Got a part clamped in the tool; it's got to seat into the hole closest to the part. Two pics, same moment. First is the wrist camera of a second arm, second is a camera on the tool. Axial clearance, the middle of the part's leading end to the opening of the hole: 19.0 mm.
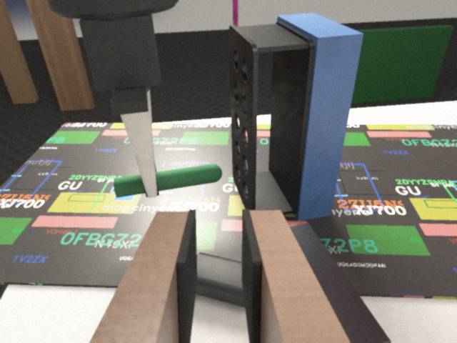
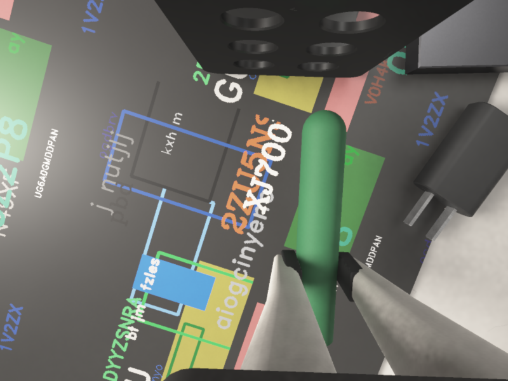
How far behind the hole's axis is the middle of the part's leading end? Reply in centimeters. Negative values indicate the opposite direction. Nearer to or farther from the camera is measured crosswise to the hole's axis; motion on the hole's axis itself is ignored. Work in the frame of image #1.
0.20
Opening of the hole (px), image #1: x=244, y=164
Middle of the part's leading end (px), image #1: x=221, y=171
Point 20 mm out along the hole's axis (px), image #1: x=220, y=168
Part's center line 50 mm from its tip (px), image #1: x=158, y=181
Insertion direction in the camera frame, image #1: [0.97, -0.15, 0.17]
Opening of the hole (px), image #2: x=330, y=49
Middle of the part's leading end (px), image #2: x=325, y=110
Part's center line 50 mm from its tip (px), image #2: x=317, y=252
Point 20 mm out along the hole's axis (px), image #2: x=327, y=112
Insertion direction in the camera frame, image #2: [0.03, -0.99, -0.12]
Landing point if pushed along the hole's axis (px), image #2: x=328, y=52
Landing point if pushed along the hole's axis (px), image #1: x=244, y=168
